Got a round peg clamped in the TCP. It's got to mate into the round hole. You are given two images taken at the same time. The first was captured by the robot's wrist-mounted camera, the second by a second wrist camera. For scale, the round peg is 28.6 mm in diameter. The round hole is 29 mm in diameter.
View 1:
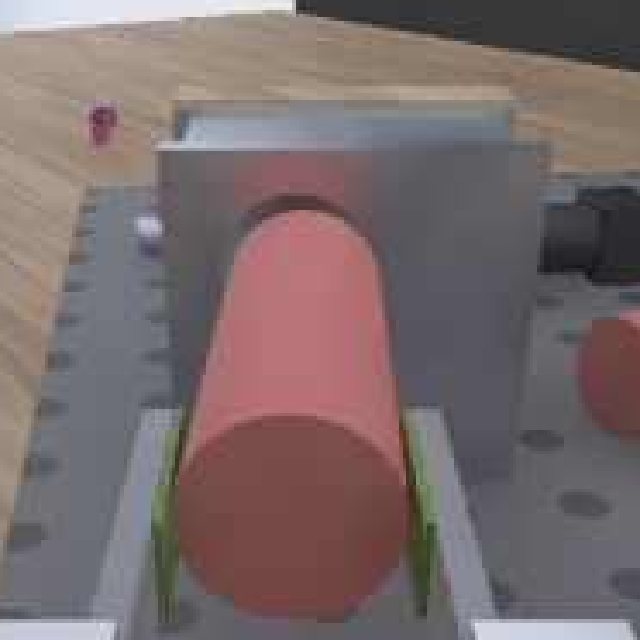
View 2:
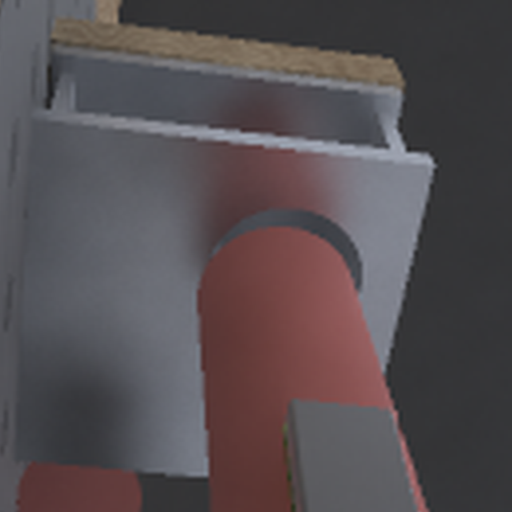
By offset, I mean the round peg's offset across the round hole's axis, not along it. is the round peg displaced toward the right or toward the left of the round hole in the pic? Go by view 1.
toward the right

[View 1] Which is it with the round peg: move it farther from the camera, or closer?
Move it closer to the camera, 1.7 mm.

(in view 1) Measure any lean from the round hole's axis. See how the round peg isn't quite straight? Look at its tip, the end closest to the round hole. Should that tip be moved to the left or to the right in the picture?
Left

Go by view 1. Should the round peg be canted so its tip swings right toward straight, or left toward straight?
Left
